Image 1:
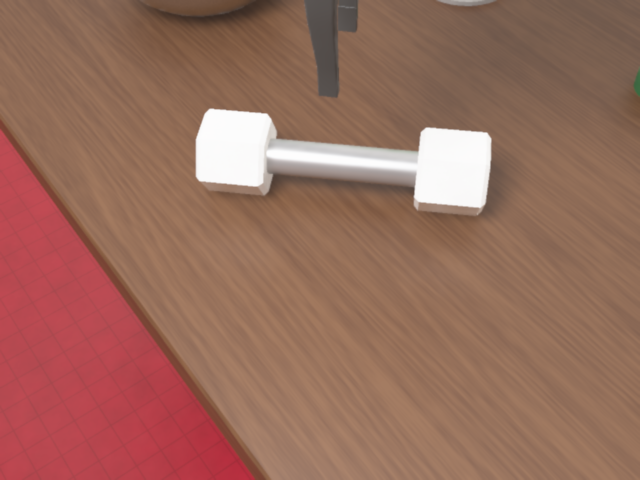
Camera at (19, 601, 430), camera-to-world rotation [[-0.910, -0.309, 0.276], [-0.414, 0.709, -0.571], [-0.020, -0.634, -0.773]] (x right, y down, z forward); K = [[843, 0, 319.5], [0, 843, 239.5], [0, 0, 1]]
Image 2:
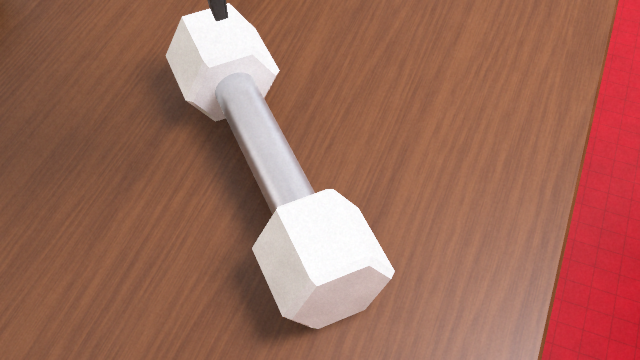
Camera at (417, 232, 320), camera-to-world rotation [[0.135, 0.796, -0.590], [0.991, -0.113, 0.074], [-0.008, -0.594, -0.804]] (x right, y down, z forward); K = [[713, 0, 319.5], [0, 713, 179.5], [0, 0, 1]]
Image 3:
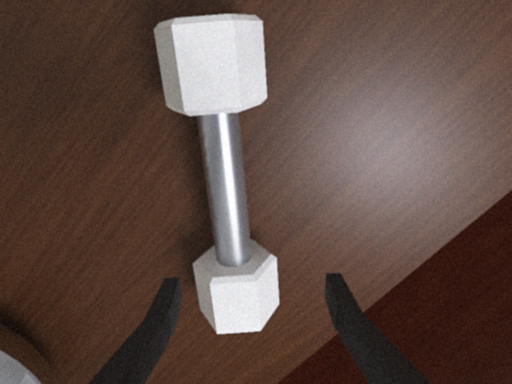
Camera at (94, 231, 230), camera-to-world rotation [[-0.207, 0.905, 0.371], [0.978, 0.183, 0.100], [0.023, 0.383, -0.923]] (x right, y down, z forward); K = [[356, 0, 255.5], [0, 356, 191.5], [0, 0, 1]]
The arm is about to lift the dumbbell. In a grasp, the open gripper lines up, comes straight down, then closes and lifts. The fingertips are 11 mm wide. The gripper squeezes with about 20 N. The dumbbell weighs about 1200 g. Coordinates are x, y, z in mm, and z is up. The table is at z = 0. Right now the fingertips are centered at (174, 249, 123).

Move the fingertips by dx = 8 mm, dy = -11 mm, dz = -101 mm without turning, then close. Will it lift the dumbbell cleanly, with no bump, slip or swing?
Yes.

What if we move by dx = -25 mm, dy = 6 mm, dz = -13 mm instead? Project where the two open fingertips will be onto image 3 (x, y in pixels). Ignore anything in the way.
(211, 217) and (351, 213)

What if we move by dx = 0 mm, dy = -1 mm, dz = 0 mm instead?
(179, 289) and (323, 285)
